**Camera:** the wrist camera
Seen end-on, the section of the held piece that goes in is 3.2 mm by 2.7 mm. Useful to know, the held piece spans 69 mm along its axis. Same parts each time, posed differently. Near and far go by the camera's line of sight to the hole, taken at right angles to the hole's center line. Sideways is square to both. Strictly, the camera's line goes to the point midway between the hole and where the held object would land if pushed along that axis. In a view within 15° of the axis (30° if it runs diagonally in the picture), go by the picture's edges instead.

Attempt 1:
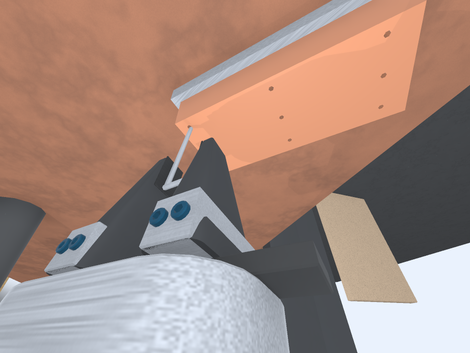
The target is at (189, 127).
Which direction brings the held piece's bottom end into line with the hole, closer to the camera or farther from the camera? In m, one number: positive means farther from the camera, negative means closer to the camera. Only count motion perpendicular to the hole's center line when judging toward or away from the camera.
0.0013

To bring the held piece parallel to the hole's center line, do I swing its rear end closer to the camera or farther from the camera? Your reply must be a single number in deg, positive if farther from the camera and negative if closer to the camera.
7

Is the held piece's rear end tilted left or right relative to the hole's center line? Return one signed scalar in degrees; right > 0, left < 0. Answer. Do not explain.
-7
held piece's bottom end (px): (191, 128)
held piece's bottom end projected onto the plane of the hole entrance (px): (191, 126)
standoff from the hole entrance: 0.0028 m

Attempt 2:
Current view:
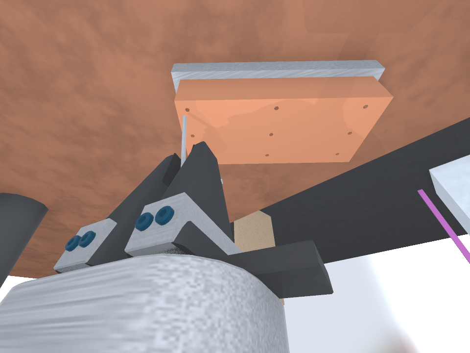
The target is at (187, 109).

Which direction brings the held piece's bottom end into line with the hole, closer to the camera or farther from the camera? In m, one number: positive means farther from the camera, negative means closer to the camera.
-0.0018

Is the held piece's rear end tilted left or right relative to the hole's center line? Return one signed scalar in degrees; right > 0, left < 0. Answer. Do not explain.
6
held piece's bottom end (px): (184, 116)
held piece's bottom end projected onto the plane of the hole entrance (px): (185, 111)
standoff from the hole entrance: 0.0069 m

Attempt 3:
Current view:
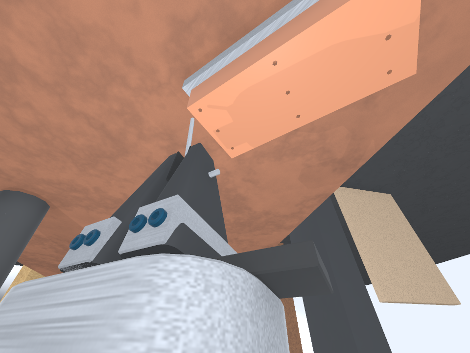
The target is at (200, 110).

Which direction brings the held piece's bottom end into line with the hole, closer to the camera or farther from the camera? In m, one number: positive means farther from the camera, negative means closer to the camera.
0.0046

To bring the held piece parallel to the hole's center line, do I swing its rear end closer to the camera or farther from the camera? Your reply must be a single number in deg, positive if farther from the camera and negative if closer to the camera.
2

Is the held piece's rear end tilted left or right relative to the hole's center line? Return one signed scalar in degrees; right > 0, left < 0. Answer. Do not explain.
2
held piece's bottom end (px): (192, 119)
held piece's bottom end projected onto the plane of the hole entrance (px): (195, 104)
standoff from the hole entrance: 0.0224 m

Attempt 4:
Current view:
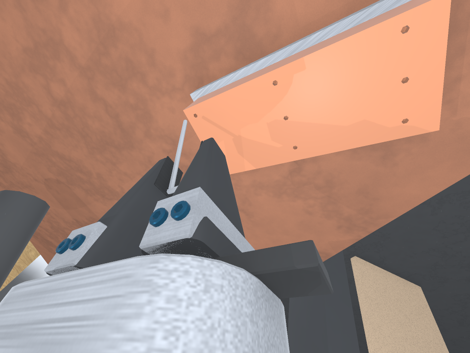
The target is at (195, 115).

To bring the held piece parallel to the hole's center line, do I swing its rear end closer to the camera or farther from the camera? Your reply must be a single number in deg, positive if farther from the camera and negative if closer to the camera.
5

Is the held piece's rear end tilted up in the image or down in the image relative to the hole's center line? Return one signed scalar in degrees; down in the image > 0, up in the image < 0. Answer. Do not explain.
20
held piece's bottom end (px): (185, 121)
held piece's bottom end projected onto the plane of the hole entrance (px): (194, 113)
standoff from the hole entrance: 0.0167 m

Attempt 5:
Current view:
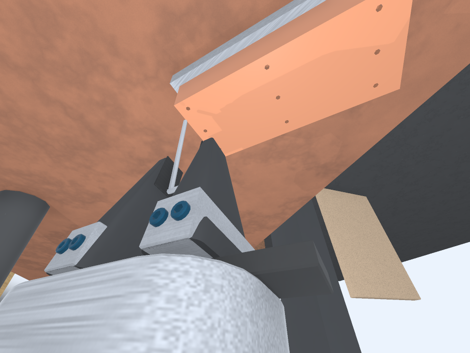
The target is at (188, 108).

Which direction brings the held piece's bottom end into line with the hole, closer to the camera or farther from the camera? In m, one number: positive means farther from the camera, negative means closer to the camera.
0.0000

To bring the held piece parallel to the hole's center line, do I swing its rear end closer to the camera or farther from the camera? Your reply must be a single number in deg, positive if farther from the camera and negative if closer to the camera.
0

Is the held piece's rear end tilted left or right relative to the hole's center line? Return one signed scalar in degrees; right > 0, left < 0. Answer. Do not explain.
0
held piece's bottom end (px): (185, 121)
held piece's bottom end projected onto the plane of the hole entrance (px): (188, 108)
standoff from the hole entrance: 0.0175 m

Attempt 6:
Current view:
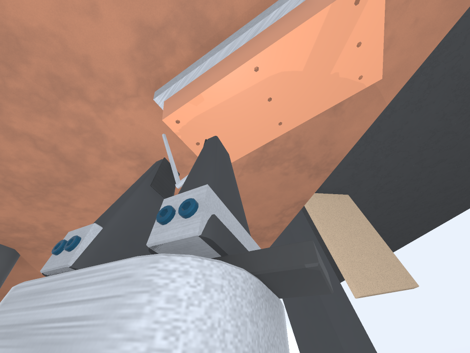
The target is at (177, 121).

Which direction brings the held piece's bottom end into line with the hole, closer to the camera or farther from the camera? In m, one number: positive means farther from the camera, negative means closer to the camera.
-0.0136

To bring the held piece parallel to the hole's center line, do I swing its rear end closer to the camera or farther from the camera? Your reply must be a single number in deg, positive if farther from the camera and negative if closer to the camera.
9

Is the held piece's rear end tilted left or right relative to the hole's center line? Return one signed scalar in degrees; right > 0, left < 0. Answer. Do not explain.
10
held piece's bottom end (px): (163, 135)
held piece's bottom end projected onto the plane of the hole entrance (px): (163, 134)
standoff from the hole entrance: 0.0005 m

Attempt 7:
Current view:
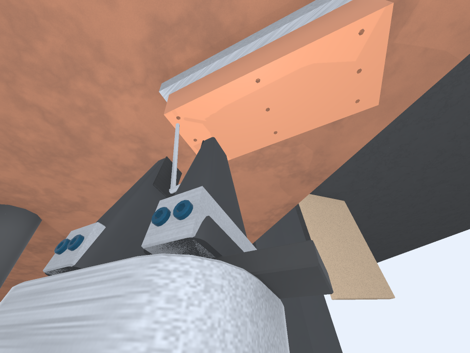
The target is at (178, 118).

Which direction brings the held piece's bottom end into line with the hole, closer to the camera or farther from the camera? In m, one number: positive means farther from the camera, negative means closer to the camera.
0.0009

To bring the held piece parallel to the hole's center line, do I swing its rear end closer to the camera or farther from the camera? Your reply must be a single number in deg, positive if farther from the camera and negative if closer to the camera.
3

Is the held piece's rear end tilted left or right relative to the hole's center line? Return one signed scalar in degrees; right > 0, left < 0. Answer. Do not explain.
3
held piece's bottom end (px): (177, 124)
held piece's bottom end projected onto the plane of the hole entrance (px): (179, 117)
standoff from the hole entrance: 0.0104 m

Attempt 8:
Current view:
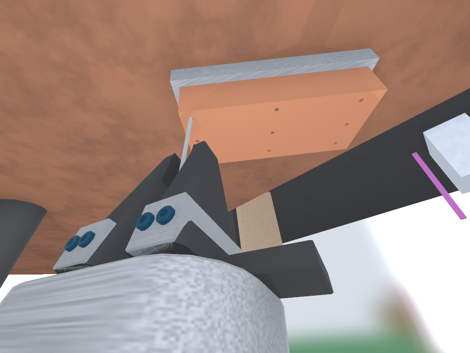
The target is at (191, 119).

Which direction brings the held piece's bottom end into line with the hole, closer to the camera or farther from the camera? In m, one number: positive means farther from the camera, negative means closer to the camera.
0.0053

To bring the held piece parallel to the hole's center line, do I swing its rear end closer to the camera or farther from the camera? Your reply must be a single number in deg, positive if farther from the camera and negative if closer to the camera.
6

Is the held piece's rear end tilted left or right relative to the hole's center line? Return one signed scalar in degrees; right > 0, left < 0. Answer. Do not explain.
-6
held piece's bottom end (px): (191, 118)
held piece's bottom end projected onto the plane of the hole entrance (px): (191, 114)
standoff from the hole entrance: 0.0050 m
